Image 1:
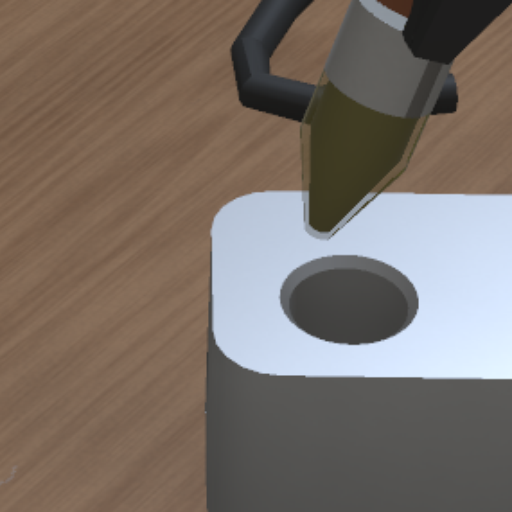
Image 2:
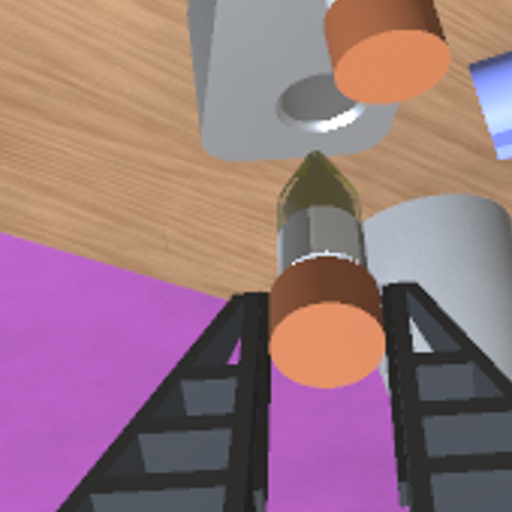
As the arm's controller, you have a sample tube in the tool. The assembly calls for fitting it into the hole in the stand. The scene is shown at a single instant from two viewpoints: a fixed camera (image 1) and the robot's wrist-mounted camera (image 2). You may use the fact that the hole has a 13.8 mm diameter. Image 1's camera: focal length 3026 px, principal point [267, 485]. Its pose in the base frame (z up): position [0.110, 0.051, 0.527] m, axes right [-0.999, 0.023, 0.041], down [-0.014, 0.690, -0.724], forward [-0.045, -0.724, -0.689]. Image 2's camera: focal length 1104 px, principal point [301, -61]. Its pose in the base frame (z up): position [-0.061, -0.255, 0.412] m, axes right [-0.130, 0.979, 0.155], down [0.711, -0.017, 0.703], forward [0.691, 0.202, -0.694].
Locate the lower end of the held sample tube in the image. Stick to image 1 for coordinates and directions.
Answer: [317, 232]
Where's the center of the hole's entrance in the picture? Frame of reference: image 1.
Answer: [349, 299]
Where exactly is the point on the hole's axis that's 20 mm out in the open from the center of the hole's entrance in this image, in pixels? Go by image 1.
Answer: [360, 159]
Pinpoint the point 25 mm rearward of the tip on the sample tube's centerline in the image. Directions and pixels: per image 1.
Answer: [397, 42]
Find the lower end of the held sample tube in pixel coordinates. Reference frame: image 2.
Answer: [315, 158]
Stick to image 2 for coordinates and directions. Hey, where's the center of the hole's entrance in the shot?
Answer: [322, 103]
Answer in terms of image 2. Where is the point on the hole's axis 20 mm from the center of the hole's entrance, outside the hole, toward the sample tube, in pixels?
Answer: [344, 207]
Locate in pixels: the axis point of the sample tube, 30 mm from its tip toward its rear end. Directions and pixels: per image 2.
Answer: [324, 292]
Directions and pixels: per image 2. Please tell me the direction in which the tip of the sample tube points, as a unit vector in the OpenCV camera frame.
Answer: [-0.03, -0.44, 0.90]
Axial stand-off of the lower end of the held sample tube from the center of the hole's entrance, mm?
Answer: 8.2 mm
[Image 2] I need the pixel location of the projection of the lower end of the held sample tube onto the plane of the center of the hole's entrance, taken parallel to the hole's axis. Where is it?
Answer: [307, 118]
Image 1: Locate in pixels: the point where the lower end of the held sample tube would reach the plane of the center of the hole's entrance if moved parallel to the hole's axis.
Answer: [313, 287]
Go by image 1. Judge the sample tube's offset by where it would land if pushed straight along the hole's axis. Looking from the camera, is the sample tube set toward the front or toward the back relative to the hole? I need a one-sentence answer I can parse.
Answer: It is set toward the back.
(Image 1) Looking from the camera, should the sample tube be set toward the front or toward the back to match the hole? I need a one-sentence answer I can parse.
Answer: It should be set toward the front.
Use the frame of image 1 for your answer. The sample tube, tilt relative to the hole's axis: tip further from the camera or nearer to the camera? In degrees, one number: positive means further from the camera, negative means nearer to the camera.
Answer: -11
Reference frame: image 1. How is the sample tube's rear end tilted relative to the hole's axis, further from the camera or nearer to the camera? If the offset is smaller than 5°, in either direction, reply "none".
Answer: further
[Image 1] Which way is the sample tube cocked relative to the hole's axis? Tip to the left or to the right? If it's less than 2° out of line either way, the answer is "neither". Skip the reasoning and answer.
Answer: left
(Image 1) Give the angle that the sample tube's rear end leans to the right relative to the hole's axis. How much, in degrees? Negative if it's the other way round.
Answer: 17
